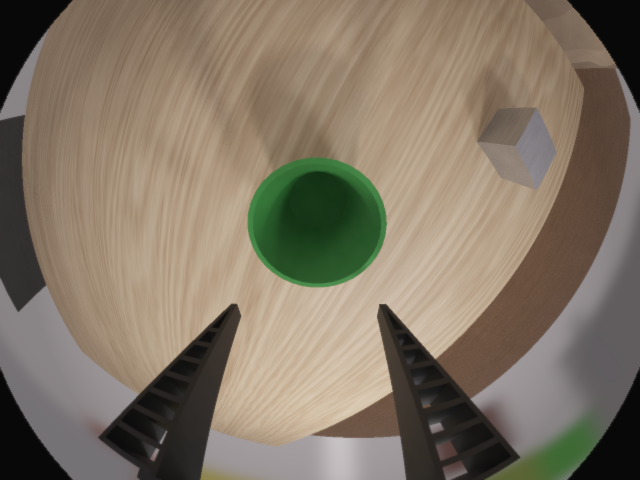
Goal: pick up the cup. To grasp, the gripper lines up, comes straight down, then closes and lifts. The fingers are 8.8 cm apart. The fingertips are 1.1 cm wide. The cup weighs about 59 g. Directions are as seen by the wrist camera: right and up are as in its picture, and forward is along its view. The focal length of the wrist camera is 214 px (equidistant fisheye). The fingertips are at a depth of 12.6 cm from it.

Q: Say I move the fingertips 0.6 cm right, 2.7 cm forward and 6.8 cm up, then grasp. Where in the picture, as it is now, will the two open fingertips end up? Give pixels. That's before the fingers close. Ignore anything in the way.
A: (258, 209) and (377, 207)

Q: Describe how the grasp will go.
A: It's held firmly, and lifts cleanly.

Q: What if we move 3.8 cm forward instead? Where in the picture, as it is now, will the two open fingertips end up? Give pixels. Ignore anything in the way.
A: (255, 295) and (365, 295)

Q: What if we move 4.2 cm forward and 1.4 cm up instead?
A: (256, 277) and (365, 276)

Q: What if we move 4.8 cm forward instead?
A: (259, 292) and (363, 292)

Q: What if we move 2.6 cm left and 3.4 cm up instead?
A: (201, 257) and (336, 257)
